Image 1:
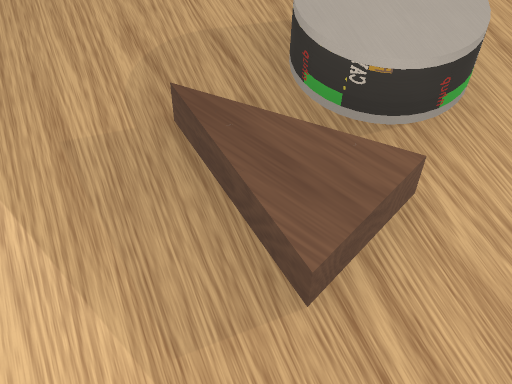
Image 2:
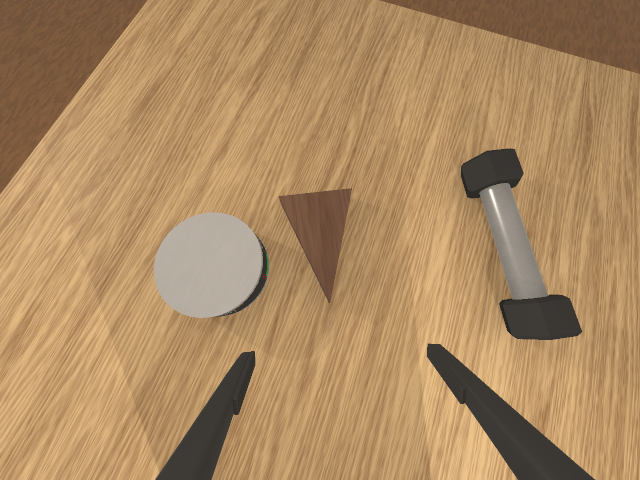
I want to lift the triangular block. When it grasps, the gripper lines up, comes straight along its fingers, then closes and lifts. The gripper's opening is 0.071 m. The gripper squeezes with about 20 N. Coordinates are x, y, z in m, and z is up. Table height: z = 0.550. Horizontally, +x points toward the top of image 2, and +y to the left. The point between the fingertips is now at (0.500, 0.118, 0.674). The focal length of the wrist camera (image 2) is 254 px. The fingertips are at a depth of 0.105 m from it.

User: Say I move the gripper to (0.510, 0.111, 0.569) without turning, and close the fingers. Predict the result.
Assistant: The fingers miss it, and close on air.

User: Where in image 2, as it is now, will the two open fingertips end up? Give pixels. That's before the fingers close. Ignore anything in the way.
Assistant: (294, 319) and (380, 315)
